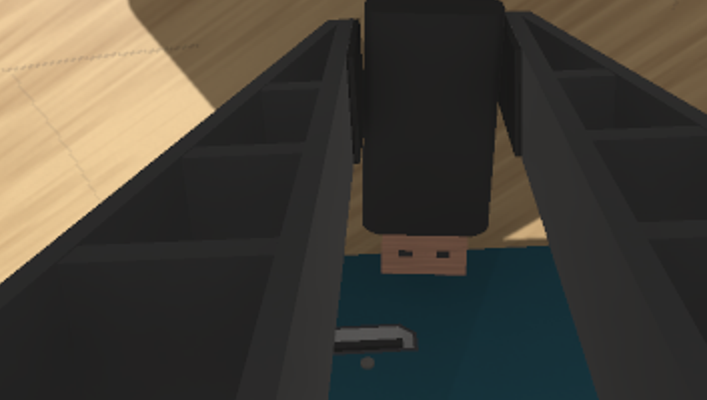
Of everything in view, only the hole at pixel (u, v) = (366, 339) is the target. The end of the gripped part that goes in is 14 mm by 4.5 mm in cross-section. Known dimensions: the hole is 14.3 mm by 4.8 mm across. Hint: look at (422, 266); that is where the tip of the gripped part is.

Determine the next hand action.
Tilt the gripped part's rear end 2.1° left and 2.0° to the far side, pivoting on its tip. Twist it 3.3° counterclockwise, as seen from its rear end. Move the gripped part 9.3 mm left and 13.0 mm to the near side. Then guide it straight in.
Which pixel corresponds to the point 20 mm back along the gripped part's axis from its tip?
(427, 164)
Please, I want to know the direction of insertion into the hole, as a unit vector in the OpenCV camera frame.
[0.01, 0.94, 0.33]
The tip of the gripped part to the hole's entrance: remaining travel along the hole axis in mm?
3.4 mm
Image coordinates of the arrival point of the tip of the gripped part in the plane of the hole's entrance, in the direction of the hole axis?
(423, 282)
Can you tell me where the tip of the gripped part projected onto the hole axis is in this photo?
(366, 321)
